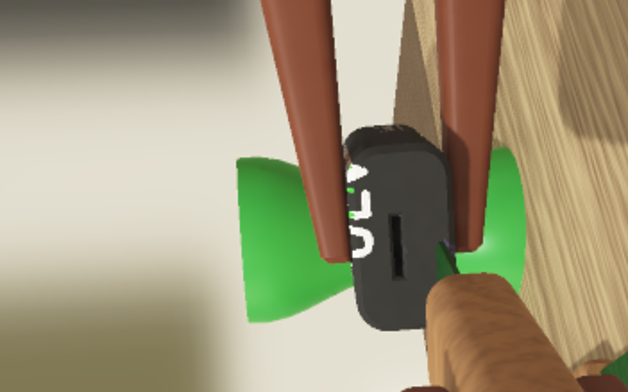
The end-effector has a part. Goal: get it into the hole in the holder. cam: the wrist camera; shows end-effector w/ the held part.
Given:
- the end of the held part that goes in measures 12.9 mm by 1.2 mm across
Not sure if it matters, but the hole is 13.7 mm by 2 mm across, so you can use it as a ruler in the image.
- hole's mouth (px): (398, 247)
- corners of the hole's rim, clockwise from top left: (391, 216), (400, 215), (404, 276), (395, 277)
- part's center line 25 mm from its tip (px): (452, 295)
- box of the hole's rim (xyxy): [391, 215, 404, 277]
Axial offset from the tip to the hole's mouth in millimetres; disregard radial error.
Hard to tell when looking along the axis: probably 0 to 16 mm. A side view would help.
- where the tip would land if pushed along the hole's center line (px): (431, 252)
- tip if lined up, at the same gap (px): (401, 256)
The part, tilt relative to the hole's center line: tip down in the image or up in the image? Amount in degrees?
2.1 degrees up
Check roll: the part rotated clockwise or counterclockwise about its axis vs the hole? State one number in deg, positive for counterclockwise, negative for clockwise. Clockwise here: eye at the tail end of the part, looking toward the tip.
-0.8
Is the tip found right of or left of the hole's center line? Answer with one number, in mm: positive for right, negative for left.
7.6
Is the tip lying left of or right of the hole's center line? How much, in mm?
7.6 mm right
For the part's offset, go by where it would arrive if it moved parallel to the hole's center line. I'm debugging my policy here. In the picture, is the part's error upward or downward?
Downward
